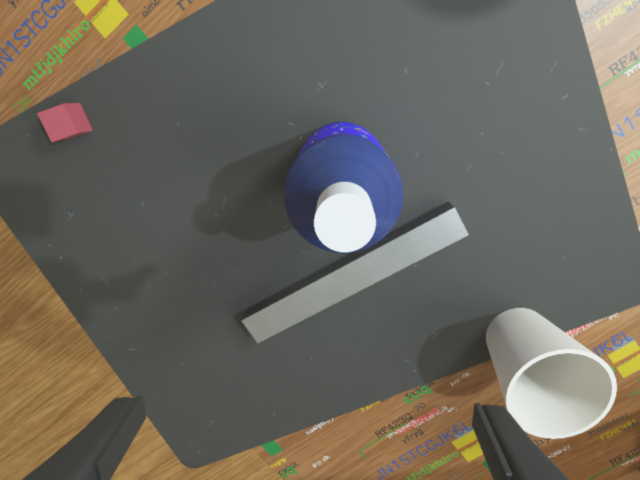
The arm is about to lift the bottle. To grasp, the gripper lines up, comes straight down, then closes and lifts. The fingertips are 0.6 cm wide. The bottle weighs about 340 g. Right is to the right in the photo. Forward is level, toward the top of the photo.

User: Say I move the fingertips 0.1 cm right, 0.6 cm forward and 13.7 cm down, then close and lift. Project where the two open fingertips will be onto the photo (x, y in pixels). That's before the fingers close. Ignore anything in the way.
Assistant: [255, 214] and [396, 215]

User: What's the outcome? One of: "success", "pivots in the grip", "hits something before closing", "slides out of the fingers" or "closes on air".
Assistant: success

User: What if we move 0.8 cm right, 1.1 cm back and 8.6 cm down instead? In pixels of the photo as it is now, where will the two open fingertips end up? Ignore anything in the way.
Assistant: [253, 286] and [428, 288]

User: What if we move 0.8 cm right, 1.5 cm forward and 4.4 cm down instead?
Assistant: [224, 268] and [463, 270]

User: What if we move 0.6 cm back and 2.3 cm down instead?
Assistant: [181, 369] and [445, 374]

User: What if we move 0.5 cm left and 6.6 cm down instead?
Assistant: [206, 283] and [405, 285]

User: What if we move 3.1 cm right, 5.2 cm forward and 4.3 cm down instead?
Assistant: [295, 144] and [562, 144]

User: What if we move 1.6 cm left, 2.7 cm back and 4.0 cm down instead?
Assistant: [157, 389] and [376, 394]

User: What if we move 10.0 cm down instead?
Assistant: [239, 251] and [405, 252]
